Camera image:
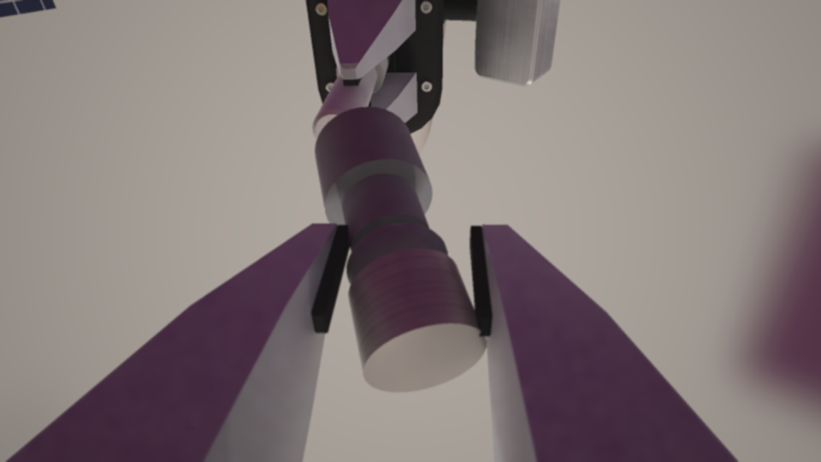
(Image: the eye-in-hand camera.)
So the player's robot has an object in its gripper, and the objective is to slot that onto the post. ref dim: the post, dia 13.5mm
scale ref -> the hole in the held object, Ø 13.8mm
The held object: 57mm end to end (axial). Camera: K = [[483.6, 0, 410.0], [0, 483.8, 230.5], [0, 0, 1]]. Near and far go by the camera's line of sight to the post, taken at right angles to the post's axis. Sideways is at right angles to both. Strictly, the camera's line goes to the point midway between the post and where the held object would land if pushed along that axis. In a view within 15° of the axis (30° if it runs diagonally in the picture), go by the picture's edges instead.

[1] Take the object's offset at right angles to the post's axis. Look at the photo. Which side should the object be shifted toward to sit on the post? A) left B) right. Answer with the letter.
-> A

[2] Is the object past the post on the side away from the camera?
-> No

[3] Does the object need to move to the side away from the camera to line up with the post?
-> Yes

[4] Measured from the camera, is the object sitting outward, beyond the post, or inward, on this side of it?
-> Inward

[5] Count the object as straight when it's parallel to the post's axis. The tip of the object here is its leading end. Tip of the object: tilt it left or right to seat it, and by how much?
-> Right by 20°

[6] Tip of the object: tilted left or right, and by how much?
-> Left by 20°

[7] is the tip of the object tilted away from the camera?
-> no
